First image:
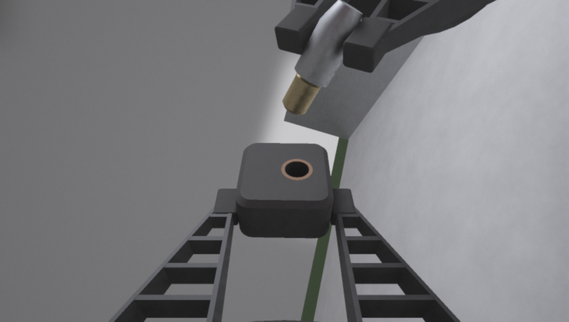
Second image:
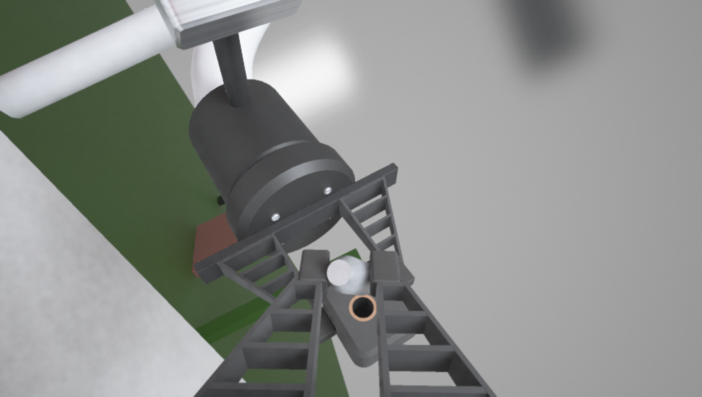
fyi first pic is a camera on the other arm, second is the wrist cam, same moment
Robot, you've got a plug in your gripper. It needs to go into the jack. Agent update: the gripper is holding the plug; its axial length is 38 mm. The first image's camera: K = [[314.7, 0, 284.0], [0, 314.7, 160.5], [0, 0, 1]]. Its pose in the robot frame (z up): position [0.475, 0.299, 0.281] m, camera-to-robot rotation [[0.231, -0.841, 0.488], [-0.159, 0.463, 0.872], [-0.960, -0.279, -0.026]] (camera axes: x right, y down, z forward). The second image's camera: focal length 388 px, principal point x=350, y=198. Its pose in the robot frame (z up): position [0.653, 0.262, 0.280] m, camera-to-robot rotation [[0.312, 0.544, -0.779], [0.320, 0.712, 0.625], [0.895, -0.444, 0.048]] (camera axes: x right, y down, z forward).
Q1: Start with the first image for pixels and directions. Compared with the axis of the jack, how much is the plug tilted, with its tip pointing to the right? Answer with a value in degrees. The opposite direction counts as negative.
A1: -26

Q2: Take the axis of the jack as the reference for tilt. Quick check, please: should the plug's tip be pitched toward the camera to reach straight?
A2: No

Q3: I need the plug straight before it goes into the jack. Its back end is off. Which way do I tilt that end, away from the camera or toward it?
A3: Toward the camera.

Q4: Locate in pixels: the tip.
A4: x=292, y=109

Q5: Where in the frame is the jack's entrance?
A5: x=296, y=169

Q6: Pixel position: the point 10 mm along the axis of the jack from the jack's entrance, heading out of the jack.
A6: x=297, y=150

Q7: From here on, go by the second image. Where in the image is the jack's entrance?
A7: x=363, y=307

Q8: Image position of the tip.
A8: x=371, y=281

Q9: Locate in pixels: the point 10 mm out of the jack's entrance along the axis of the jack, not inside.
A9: x=363, y=299

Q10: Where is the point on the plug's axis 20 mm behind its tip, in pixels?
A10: x=356, y=277

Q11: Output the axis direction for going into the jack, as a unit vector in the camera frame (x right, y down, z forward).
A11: [-0.01, 0.58, 0.81]

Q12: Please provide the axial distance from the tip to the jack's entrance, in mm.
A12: 28.9

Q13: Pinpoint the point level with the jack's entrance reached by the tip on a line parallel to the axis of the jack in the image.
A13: x=368, y=306

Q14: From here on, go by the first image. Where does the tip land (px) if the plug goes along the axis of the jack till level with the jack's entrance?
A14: x=291, y=168
